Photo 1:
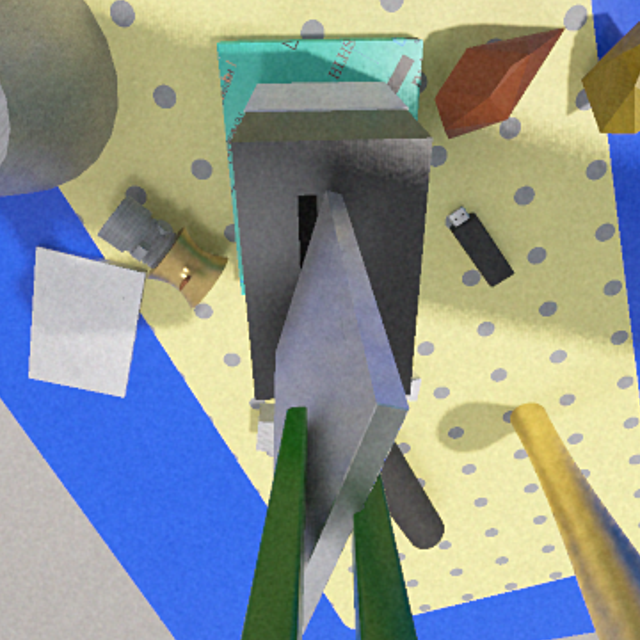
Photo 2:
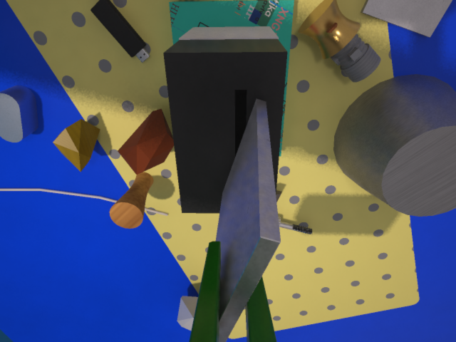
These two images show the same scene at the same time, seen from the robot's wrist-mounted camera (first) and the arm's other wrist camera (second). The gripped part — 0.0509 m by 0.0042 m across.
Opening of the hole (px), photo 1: (309, 284)
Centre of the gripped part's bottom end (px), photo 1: (306, 279)
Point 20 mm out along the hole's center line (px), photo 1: (310, 323)
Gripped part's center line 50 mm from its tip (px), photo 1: (316, 398)
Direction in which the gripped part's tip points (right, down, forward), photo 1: [-0.06, -0.46, 0.88]
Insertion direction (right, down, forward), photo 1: [-0.03, -0.48, 0.88]
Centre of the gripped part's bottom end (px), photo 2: (242, 151)
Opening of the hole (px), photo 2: (240, 145)
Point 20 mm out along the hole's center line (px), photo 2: (240, 167)
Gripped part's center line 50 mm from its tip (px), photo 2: (237, 224)
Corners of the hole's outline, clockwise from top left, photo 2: (234, 89), (246, 89), (245, 192), (235, 192)
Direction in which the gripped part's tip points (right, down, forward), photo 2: [0.07, -0.52, 0.85]
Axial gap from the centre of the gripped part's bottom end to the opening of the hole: 0.9 mm
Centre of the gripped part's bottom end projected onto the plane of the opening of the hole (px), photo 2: (242, 150)
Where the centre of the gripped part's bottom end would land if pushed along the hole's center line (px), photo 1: (306, 277)
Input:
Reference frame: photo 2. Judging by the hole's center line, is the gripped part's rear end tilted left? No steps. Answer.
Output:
Yes
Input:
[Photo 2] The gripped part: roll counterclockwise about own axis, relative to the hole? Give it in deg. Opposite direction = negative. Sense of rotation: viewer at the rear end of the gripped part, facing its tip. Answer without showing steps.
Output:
-17
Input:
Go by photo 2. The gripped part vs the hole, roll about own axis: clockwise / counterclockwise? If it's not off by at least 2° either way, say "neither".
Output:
Clockwise
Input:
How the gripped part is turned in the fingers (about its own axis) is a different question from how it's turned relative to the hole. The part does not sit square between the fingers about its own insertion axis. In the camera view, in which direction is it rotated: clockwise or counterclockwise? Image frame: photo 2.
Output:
Clockwise
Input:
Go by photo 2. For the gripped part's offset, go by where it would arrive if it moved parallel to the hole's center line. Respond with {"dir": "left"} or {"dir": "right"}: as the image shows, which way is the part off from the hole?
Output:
{"dir": "right"}
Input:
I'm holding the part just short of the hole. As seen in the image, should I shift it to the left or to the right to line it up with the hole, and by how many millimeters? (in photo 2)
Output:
To the left, 0.8 mm
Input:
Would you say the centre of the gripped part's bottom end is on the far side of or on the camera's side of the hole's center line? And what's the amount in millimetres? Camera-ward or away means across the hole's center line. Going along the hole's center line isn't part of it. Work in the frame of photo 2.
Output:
Far side, 2.2 mm
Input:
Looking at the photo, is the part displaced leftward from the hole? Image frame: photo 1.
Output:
Yes
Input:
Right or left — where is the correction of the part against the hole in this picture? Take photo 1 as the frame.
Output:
Right
